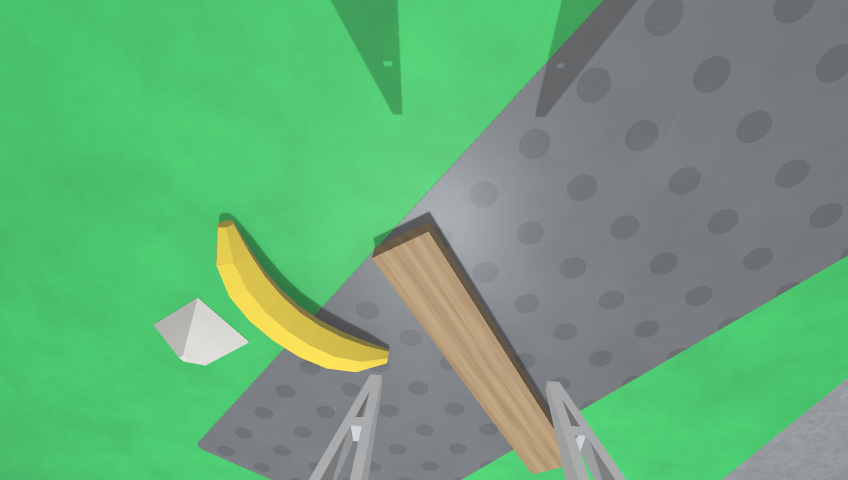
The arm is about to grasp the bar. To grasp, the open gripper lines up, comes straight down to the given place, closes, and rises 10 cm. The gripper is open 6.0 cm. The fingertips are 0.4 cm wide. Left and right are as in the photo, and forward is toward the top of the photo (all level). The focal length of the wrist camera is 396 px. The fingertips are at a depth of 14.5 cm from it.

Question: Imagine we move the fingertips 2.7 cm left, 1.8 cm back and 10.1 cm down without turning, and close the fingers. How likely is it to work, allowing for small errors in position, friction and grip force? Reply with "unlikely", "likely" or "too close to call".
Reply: too close to call

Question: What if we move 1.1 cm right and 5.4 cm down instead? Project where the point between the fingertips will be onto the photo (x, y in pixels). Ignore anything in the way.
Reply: (482, 291)

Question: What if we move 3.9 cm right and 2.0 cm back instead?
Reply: (560, 420)

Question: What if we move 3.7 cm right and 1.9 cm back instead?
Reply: (557, 418)

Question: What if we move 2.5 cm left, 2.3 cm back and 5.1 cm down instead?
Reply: (408, 328)

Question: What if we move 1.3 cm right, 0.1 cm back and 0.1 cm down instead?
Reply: (499, 382)

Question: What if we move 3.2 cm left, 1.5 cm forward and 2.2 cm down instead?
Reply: (382, 308)

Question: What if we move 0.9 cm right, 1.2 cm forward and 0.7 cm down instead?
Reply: (488, 344)

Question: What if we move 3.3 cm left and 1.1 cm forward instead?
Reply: (370, 356)
